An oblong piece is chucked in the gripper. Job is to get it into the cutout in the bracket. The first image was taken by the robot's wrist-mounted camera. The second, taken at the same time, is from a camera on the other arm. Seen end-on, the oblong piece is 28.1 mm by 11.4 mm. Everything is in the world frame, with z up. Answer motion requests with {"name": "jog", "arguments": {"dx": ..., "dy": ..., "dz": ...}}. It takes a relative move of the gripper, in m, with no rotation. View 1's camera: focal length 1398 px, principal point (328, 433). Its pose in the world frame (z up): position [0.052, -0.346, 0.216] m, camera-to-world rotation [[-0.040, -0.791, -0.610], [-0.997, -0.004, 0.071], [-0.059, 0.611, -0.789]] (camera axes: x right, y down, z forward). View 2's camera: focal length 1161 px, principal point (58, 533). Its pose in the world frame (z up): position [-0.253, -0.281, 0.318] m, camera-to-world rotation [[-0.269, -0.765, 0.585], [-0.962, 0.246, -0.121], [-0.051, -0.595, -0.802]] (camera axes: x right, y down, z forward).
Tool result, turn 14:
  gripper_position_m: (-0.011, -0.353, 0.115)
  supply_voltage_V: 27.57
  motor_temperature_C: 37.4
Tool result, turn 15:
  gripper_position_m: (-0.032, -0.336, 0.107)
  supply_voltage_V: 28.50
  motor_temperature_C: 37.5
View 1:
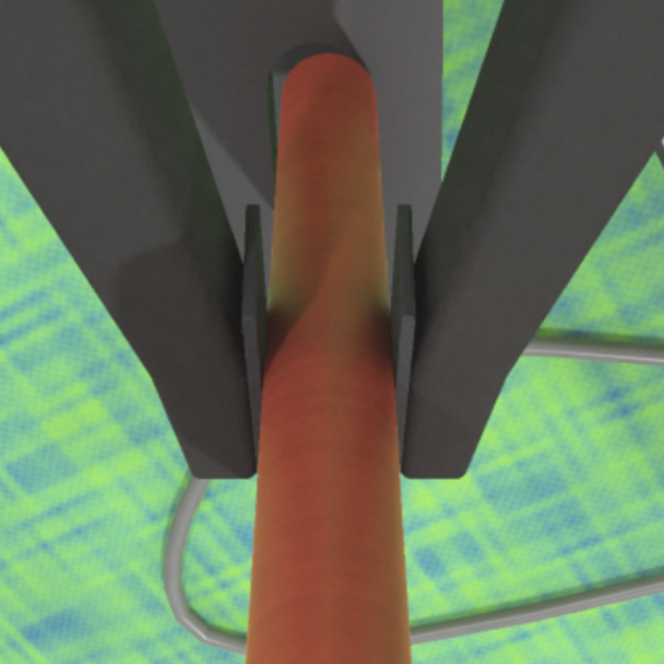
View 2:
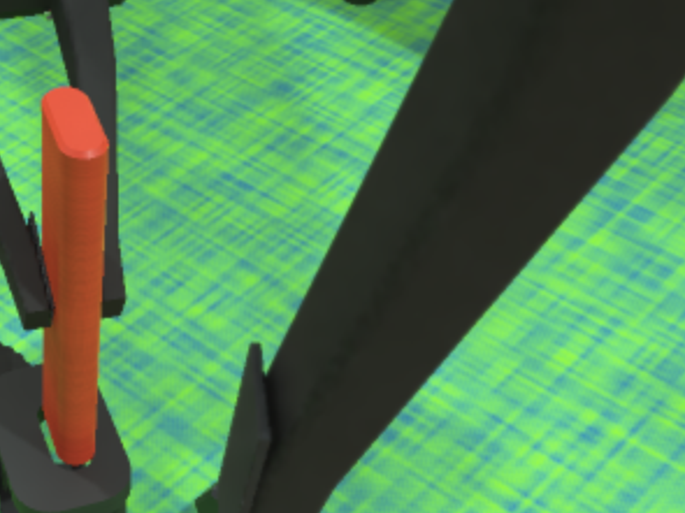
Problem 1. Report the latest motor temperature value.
37.5 C
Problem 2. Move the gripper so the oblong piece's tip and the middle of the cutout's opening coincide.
{"name": "jog", "arguments": {"dx": 0.000, "dy": 0.001, "dz": 0.000}}
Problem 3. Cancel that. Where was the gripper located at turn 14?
(-0.011, -0.353, 0.115)
